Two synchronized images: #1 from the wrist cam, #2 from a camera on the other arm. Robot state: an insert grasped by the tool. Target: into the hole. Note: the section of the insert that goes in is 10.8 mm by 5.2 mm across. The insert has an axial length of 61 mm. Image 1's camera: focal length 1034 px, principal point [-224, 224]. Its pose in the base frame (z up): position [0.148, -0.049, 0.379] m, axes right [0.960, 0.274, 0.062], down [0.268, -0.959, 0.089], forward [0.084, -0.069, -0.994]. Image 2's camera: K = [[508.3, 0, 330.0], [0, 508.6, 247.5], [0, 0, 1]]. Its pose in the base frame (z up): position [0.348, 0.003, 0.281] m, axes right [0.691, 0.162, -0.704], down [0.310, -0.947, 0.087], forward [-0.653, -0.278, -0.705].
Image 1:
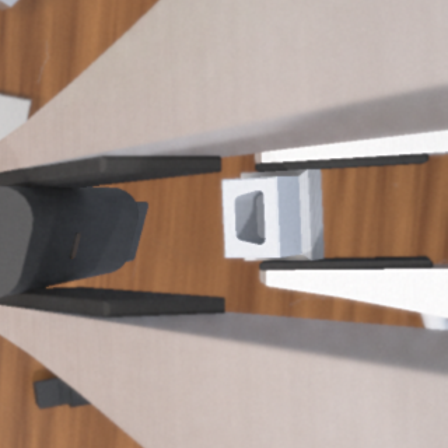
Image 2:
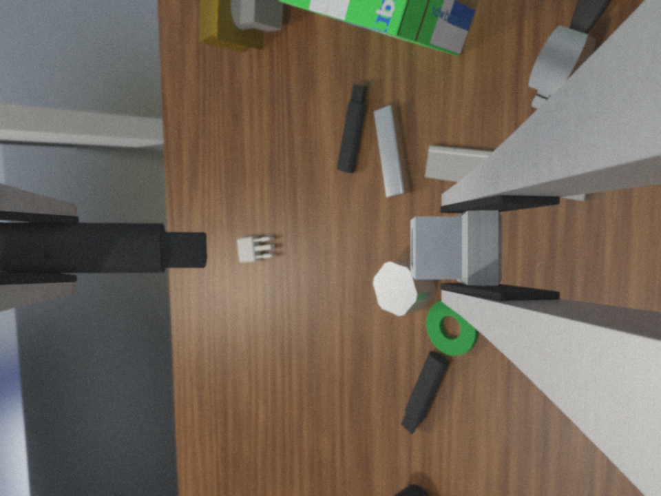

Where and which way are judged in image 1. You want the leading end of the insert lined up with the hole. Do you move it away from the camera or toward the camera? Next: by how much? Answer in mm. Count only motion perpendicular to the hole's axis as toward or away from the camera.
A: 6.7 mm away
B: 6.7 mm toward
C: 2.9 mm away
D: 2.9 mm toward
C
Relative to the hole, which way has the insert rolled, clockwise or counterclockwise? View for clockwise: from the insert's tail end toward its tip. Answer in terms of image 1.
clockwise
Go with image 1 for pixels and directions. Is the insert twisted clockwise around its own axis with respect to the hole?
yes
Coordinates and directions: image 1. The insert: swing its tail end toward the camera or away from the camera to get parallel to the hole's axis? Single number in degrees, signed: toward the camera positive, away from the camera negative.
-12
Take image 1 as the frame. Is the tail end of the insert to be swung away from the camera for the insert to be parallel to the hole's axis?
yes
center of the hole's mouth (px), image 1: [249, 217]
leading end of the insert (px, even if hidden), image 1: [128, 228]
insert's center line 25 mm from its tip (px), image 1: [83, 233]
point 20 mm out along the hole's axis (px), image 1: [210, 220]
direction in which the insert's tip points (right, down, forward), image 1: [0.56, -0.03, 0.83]
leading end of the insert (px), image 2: [205, 248]
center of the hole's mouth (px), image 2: [412, 247]
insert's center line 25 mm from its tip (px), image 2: [117, 248]
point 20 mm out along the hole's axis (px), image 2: [343, 247]
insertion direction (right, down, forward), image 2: [1.00, 0.00, -0.08]
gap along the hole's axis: 60.7 mm
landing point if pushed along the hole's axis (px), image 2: [413, 248]
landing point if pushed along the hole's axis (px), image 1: [263, 217]
